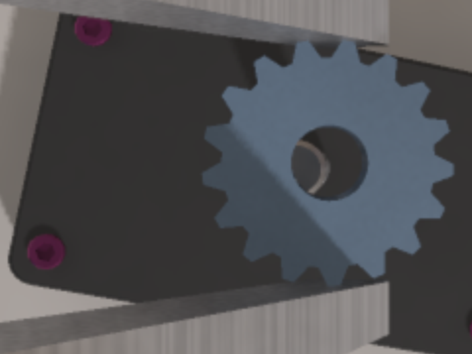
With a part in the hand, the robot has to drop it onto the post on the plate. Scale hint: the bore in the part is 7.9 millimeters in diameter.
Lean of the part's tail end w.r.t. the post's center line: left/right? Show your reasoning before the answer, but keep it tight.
Leading end at (326, 161)
10 mm back along its center line: (329, 162)
If it were straight, that would be at (325, 161)
The difference has a component of 3.2 px right
At about 9.65 px/mm, that's 3.2 / 9.65 = 0.3 mm
Its tail end leans asin(0.3 / 10) = 2° that way, so its leading end points left
=> right
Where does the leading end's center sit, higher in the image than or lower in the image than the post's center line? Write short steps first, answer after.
Leading end at (326, 161), post at (296, 169)
Gap along the axis ≈ 3.6 mm
Pushed straight on, it lands at (327, 161)
Its miss has a component of 7.7 px up in the image
Scale that way ≈ 8.69 px/mm
Offset = 7.7 / 8.69 = 0.9 mm
=> higher
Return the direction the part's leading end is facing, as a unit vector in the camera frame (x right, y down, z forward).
[-0.21, -0.01, 0.98]
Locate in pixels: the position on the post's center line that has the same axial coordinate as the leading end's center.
(295, 169)
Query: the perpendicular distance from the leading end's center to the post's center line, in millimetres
3.6 mm
